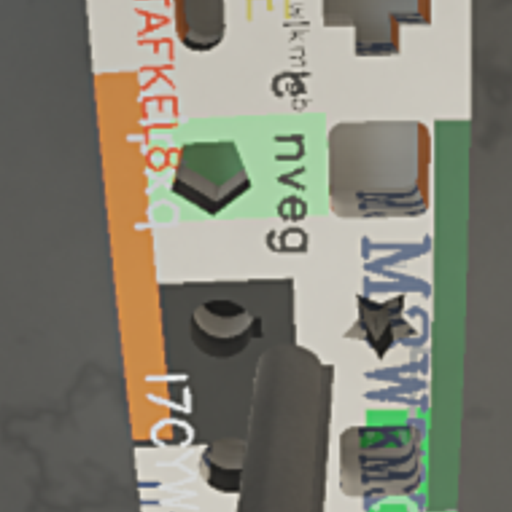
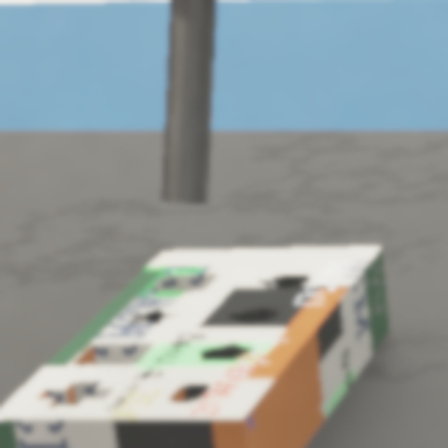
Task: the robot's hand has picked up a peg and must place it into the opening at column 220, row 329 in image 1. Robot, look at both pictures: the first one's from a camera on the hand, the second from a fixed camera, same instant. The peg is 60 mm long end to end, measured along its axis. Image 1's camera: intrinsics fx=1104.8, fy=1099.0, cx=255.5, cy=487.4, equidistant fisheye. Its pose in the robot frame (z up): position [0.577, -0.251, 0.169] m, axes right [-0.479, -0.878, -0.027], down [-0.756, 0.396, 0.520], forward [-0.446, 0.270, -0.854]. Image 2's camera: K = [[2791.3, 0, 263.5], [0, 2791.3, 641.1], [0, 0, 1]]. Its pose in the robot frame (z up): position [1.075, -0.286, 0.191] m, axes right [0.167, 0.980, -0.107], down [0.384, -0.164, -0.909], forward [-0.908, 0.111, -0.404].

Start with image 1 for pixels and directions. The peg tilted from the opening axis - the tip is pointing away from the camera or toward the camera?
toward
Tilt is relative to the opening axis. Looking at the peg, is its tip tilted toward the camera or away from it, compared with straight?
toward
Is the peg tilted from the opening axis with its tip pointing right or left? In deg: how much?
2.9° right
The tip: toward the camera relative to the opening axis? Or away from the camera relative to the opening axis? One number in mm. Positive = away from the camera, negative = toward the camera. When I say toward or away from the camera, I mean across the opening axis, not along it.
-6.3
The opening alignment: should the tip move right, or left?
left
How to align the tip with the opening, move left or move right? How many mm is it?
9.7 mm left
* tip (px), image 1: (290, 369)
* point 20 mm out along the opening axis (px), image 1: (212, 388)
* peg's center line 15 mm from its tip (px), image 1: (280, 454)
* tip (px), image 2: (188, 203)
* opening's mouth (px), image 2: (257, 315)
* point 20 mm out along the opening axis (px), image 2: (246, 221)
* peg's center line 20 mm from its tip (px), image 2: (192, 102)
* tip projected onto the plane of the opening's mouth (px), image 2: (202, 324)
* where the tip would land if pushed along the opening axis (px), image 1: (290, 294)
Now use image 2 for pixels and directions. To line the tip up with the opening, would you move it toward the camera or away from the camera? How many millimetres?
1.5 mm away
